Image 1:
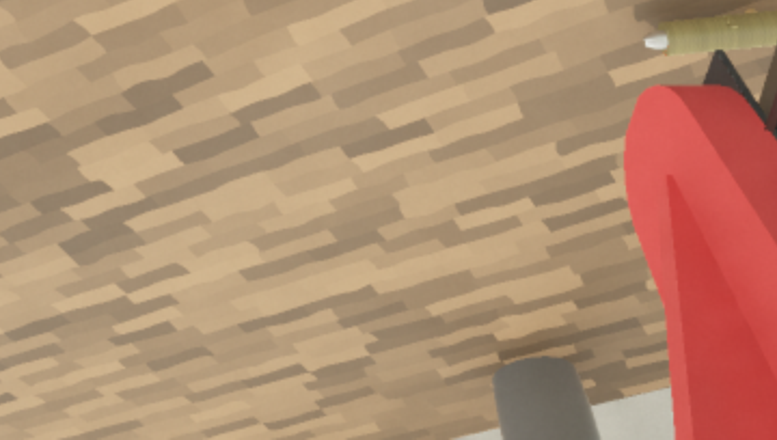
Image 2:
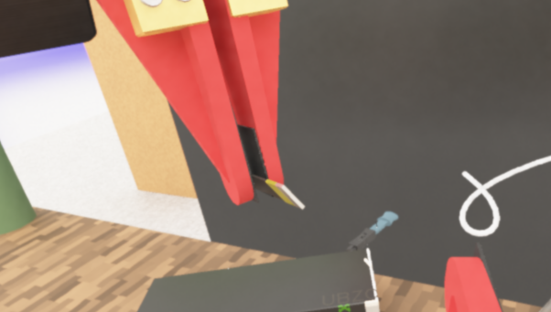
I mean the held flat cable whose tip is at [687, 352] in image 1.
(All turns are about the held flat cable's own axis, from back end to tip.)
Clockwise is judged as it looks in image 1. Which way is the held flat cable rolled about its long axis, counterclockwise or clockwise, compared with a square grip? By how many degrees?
28.7 degrees clockwise
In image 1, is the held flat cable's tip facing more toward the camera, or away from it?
away
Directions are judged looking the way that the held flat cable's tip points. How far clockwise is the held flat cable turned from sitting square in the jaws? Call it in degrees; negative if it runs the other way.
28.7
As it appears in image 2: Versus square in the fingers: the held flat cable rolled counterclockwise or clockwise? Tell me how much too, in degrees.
28.7 degrees counterclockwise
